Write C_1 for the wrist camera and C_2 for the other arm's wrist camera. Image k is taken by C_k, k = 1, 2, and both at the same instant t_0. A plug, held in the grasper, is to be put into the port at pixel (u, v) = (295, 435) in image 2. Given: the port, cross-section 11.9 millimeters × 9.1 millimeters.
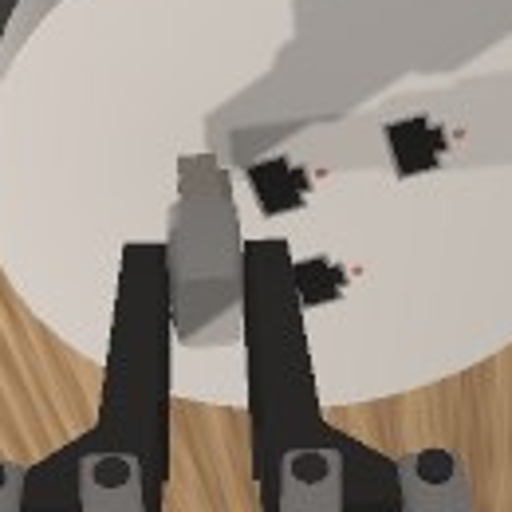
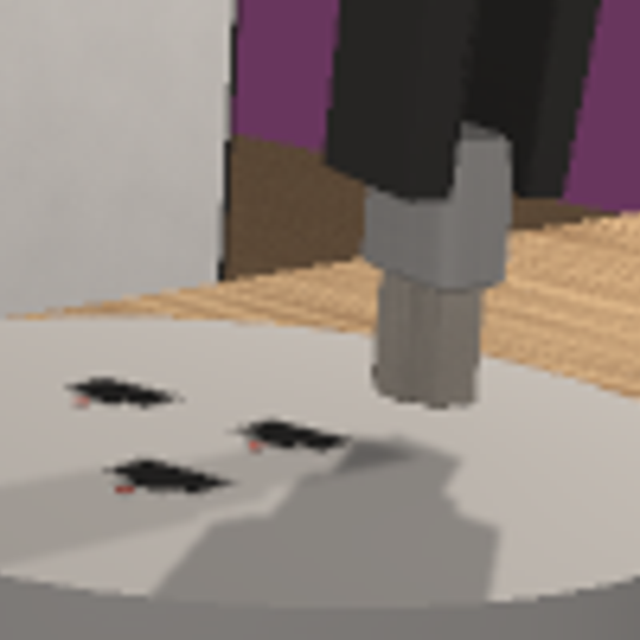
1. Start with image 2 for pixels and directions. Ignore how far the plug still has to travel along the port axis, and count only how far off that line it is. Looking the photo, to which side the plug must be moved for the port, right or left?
Left
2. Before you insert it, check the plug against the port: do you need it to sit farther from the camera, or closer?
Closer
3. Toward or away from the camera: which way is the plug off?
Away from the camera
